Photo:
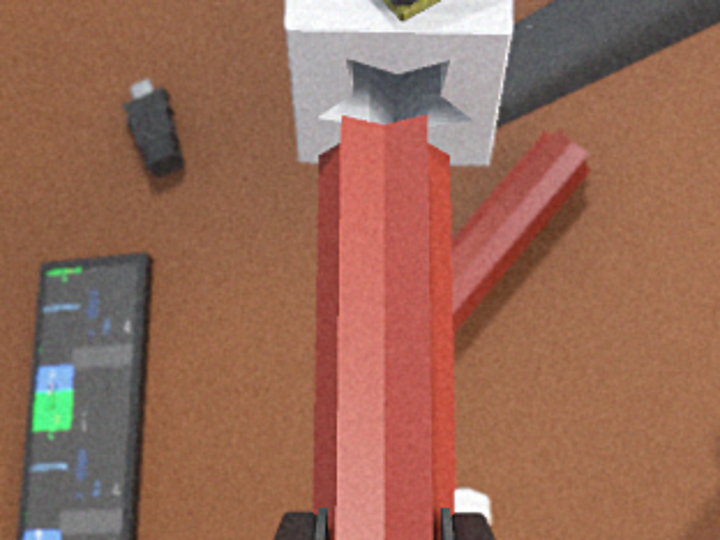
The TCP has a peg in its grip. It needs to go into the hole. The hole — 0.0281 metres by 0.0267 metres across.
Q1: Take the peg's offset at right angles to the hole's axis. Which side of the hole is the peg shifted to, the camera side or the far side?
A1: The camera side, 1.8 mm.
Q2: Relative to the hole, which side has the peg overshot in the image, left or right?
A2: Left
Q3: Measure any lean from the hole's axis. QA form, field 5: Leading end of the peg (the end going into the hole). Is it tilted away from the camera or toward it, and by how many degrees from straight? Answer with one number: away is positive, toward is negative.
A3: -6°
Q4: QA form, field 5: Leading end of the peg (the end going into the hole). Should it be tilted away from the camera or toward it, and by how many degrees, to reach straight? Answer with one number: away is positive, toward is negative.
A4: 6°
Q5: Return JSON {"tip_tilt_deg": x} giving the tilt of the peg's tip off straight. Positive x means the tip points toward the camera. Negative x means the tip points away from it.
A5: {"tip_tilt_deg": 6}
